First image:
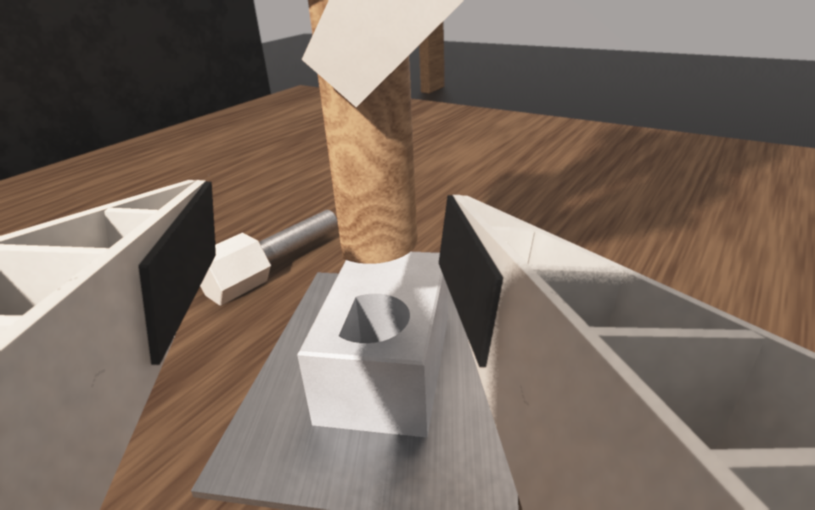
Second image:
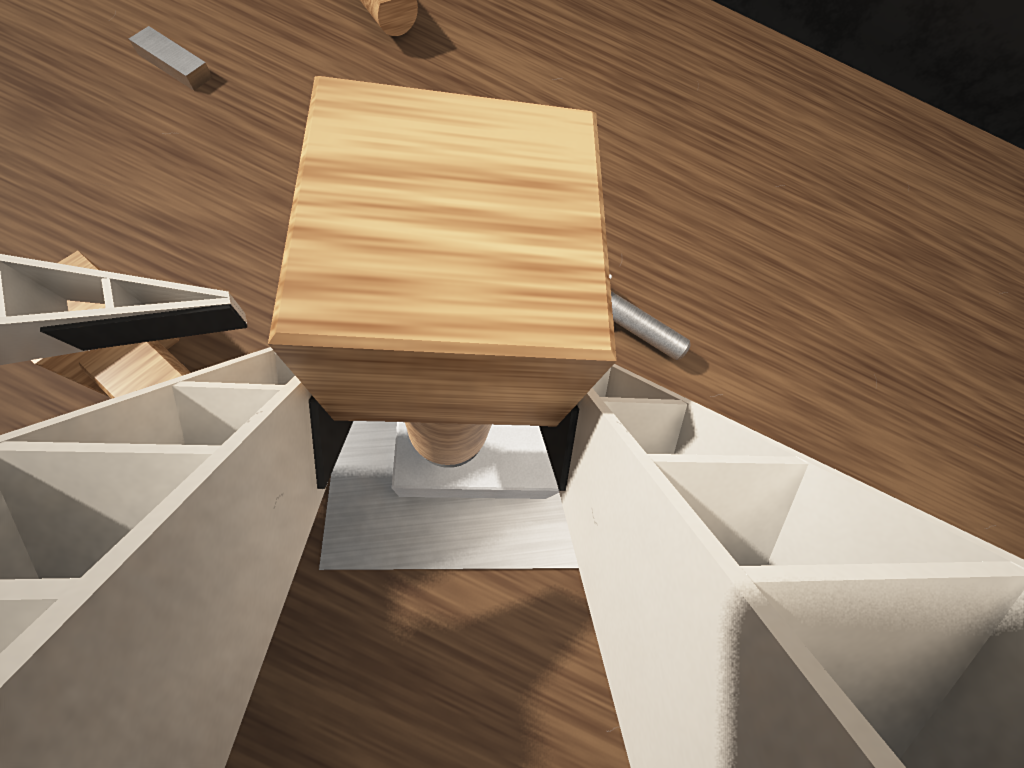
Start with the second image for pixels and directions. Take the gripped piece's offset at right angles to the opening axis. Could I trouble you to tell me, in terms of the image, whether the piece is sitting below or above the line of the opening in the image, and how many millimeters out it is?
Below, 5 mm

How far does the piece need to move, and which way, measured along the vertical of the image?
5 mm toward the top
